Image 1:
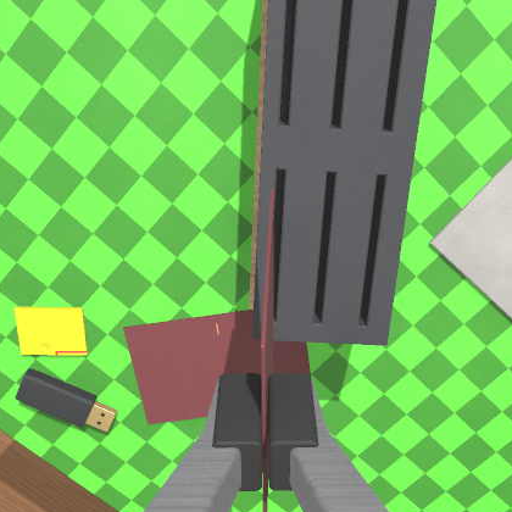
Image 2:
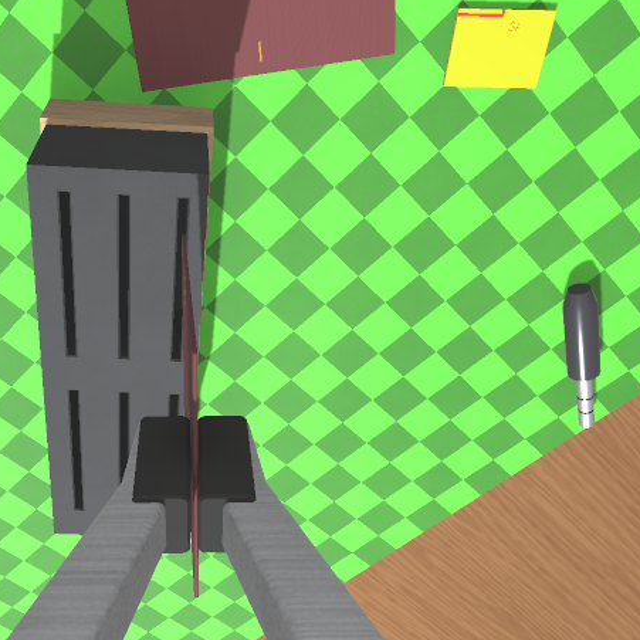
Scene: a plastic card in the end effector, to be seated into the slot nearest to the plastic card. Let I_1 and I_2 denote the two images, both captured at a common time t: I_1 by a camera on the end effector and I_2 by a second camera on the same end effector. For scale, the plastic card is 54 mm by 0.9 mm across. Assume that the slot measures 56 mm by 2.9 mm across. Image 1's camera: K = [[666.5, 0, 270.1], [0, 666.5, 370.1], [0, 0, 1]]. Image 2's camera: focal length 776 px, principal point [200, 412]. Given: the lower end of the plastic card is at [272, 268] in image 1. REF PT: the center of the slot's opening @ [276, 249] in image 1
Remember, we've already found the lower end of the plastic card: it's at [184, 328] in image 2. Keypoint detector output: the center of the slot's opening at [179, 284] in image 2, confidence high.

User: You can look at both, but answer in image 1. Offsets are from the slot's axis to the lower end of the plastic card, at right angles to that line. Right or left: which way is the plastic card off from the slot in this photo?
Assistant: It's off to the left.
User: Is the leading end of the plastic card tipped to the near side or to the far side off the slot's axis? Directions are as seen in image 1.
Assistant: Near side
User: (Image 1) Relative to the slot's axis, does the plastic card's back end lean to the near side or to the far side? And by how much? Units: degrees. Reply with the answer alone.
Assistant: 10.1 degrees to the far side
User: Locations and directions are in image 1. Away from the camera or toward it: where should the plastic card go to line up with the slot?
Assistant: Away from it
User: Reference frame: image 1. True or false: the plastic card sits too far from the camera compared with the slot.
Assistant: False
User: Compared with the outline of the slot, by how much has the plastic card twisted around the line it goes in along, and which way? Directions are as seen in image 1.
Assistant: Anticlockwise, 3.3°.
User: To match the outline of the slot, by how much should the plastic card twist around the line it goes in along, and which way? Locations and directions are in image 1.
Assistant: Clockwise, 3.3°.
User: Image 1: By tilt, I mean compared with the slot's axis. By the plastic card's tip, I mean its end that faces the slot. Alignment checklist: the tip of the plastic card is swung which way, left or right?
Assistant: right
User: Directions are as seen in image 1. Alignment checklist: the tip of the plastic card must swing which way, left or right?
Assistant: left
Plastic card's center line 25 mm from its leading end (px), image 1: [270, 307]
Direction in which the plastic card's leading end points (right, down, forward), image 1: [0.02, -0.59, 0.81]
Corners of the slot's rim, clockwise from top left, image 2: [178, 198], [188, 198], [180, 360], [171, 359]
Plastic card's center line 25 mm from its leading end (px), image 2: [186, 361]
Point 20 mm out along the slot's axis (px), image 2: [178, 316]
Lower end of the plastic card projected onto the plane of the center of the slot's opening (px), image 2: [185, 287]
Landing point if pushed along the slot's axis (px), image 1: [271, 247]
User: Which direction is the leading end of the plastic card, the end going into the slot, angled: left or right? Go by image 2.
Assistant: left
